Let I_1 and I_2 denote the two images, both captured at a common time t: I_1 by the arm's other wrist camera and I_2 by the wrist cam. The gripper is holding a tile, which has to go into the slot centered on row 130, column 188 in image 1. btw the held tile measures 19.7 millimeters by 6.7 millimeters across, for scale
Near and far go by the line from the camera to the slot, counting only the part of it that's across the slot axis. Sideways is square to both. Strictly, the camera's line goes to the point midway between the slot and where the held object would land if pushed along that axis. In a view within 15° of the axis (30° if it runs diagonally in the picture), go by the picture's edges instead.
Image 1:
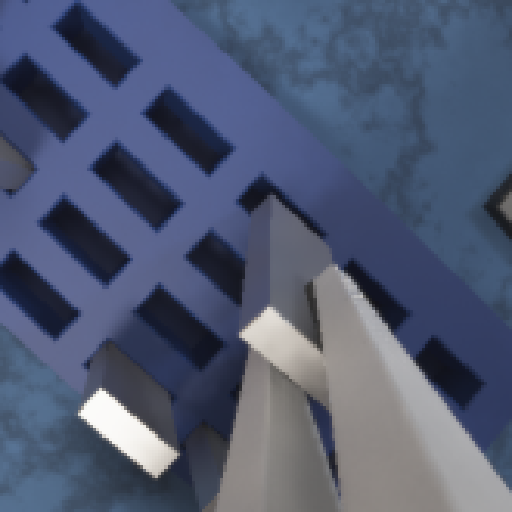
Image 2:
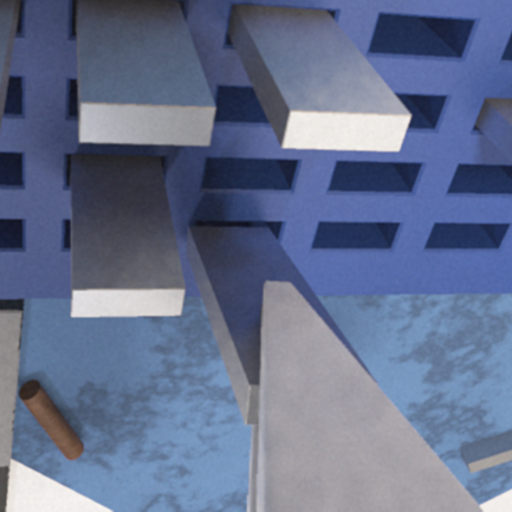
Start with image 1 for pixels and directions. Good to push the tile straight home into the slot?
Not yet. Swing the tile's rear end 11° right and 15° toward the top of the picture, pivoting on its leading end. Shift the tile 24.5 mm left and 24.1 mm toward the top of the picture. Then slide it straight in.
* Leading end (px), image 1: (290, 230)
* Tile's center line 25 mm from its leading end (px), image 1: (293, 266)
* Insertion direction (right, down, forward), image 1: [-0.11, 0.10, 0.99]
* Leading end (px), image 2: (227, 239)
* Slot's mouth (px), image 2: (356, 237)
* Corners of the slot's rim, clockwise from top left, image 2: (320, 223), (401, 224), (391, 250), (312, 250)
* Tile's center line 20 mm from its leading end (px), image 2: (245, 274)
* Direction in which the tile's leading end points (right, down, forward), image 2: [-0.13, -0.25, 0.96]
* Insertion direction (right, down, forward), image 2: [-0.13, -0.55, 0.82]
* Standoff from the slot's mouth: 2.5 mm
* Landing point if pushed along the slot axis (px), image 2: (225, 233)
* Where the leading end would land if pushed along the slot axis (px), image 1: (288, 230)
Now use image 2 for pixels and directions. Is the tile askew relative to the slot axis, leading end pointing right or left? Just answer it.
Left
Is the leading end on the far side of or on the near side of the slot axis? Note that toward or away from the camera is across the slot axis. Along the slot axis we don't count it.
Near side
